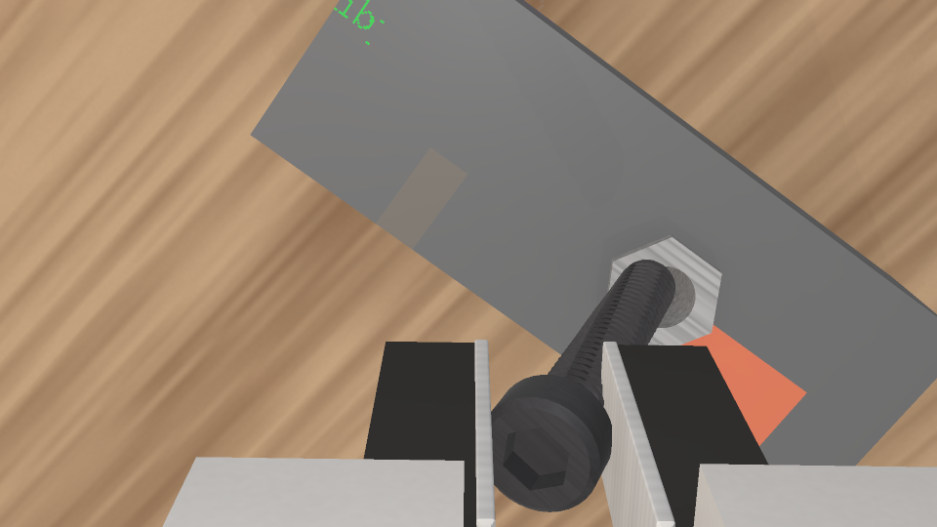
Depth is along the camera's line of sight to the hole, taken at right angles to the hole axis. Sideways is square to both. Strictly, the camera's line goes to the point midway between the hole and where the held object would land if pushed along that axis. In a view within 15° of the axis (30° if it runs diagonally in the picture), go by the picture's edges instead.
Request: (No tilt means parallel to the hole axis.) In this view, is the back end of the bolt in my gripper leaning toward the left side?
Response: Yes

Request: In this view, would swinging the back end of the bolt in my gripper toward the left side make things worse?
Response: Yes

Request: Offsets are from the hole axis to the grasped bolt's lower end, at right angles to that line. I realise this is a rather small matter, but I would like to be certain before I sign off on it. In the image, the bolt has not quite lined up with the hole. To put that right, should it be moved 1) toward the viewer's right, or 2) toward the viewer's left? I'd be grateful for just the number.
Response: 1

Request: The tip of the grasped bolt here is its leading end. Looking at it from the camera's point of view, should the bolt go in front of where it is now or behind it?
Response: behind

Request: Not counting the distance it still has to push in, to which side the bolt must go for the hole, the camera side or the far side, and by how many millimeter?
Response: To the far side, 4.2 mm.

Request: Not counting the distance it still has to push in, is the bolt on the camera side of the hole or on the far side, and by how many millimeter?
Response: On the camera side, 4.2 mm.
